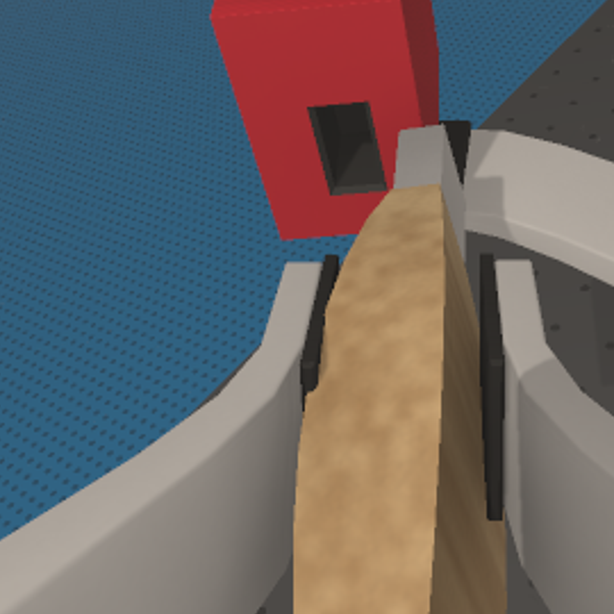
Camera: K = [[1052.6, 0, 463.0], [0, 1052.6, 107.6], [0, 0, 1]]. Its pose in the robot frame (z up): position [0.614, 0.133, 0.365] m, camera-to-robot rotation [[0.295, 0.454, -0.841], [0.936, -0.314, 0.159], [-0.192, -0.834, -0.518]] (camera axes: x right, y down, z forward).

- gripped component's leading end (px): (433, 164)
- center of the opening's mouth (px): (348, 150)
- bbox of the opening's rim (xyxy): [313, 106, 381, 191]
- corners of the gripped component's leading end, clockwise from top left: (401, 130), (443, 124), (464, 196), (424, 201)
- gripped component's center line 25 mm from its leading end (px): (424, 323)
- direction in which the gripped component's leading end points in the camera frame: [0.02, -0.66, 0.75]
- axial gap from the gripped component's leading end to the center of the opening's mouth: 2.0 mm
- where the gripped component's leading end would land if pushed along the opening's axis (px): (433, 153)

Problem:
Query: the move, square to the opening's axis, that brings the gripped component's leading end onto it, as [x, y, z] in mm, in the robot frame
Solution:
[-2.8, -10.1, 2.8]

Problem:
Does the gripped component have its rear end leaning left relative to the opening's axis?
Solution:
yes

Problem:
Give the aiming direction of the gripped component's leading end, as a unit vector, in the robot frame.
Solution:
[-0.93, 0.34, 0.16]

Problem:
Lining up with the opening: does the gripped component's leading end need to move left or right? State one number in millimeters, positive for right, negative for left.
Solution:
-10.9

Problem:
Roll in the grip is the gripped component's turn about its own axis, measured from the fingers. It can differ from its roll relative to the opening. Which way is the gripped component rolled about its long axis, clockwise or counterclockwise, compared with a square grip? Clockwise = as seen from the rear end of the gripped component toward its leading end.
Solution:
counterclockwise

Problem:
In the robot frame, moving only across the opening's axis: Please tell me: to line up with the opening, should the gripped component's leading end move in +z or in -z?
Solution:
+z
